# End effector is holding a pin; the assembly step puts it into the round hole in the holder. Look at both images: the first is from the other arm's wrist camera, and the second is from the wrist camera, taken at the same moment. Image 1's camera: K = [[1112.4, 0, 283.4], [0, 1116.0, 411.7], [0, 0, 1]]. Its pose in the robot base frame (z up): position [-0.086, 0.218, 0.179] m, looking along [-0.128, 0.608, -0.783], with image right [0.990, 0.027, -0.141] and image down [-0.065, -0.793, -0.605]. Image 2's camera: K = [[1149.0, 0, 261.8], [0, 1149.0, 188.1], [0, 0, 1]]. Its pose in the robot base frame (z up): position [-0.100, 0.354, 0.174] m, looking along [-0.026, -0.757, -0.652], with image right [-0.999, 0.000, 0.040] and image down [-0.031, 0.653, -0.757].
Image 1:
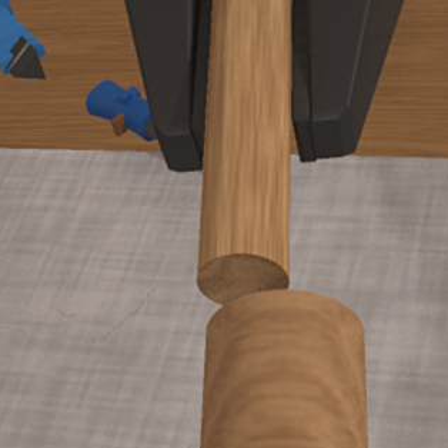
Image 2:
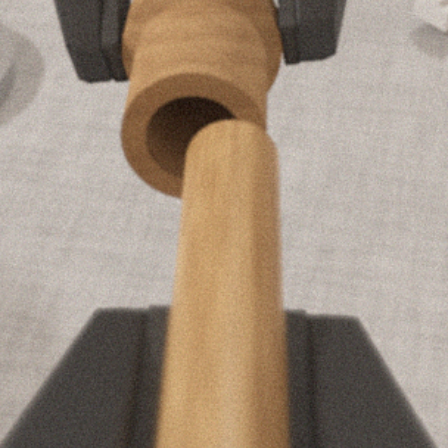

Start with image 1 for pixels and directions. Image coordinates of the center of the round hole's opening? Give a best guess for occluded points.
(285, 336)
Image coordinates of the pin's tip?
(242, 282)
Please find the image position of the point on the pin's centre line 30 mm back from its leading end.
(251, 24)
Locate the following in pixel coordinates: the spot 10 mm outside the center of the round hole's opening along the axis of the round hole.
(286, 236)
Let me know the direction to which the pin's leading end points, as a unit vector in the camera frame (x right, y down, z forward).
[-0.01, 0.87, -0.49]
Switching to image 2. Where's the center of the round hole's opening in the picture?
(194, 139)
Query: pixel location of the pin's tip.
(233, 160)
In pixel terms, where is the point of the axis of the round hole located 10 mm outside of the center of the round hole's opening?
(188, 202)
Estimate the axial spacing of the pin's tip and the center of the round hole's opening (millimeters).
5.0 mm
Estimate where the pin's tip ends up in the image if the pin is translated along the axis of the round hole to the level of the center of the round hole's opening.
(234, 130)
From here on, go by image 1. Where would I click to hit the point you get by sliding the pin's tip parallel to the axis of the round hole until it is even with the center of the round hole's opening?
(241, 332)
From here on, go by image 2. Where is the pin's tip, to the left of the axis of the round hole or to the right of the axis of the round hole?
Right
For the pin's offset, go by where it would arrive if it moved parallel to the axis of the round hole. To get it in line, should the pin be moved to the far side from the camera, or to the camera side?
To the far side from the camera, 1.1 mm.
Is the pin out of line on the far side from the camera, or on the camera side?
On the camera side, 1.1 mm.
